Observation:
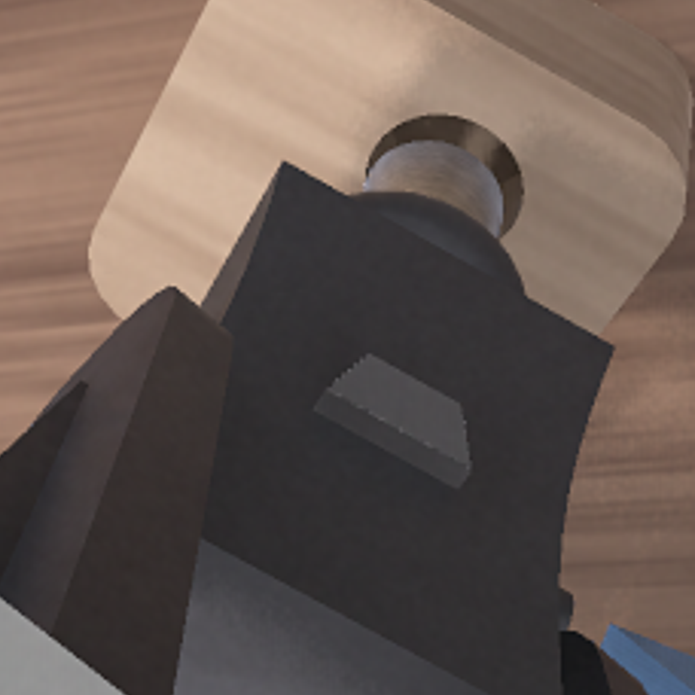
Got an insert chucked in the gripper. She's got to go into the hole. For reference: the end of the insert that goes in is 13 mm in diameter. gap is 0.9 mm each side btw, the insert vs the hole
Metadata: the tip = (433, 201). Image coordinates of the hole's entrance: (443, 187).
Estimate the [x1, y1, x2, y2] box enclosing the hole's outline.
[365, 114, 523, 256]
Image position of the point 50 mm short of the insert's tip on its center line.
(308, 562)
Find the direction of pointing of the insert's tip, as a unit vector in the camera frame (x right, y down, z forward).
[0.22, -0.50, 0.84]
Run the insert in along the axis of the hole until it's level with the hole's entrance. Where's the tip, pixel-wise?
(438, 186)
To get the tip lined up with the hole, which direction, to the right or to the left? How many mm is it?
right, 0.4 mm
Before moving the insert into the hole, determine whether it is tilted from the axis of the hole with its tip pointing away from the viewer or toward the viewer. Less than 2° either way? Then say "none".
none
